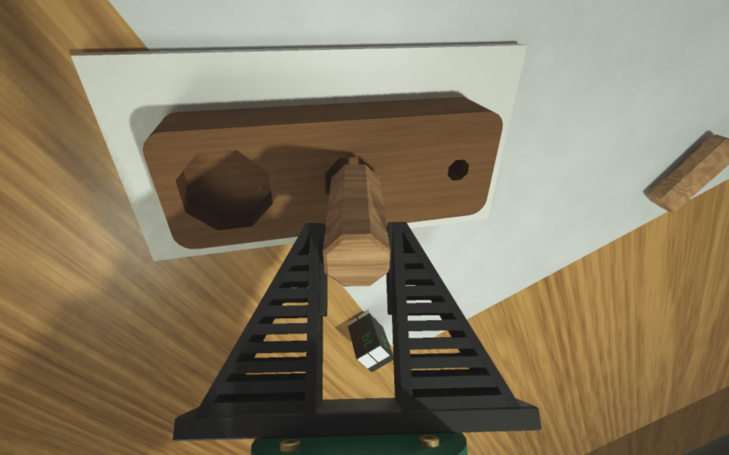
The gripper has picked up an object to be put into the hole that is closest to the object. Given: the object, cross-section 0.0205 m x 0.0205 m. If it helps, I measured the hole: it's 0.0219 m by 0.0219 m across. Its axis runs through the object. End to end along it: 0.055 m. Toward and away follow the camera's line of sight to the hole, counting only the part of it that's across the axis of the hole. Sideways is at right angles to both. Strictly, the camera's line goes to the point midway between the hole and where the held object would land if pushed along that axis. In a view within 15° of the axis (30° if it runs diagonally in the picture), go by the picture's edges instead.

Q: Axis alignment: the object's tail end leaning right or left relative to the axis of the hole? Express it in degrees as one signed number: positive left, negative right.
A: 11

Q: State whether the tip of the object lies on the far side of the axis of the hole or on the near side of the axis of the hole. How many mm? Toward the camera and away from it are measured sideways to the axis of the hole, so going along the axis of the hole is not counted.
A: Near side, 2.1 mm

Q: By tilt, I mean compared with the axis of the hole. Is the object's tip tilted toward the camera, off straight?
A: No.

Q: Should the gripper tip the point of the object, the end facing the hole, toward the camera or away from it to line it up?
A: Toward the camera

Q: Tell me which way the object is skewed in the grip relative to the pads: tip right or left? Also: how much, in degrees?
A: 0 degrees

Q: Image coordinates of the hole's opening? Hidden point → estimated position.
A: [349, 180]

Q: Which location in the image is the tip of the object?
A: [355, 185]

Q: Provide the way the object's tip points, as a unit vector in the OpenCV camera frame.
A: [-0.03, -0.54, 0.84]

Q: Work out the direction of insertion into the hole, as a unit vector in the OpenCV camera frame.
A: [-0.23, -0.53, 0.82]

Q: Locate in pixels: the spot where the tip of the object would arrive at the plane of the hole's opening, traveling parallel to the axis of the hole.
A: [350, 175]
